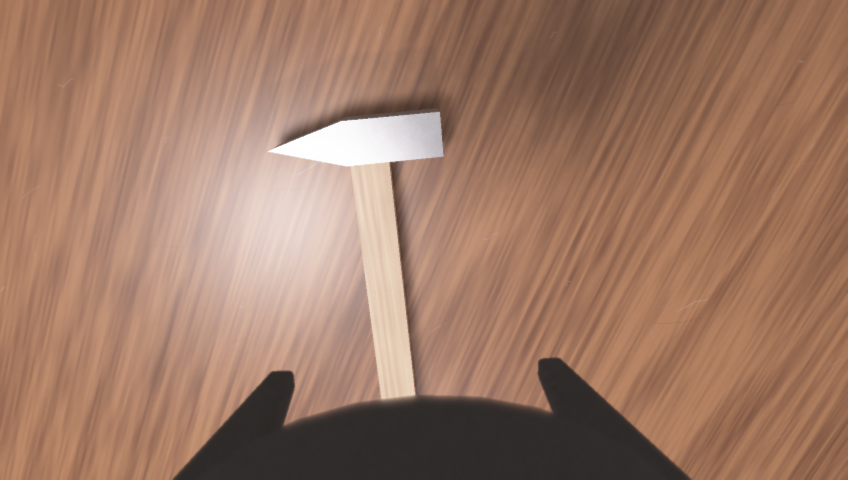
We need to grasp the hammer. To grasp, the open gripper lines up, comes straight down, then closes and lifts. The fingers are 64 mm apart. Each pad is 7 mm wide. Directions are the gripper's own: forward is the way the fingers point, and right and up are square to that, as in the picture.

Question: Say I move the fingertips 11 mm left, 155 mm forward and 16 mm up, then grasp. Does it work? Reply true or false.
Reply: true
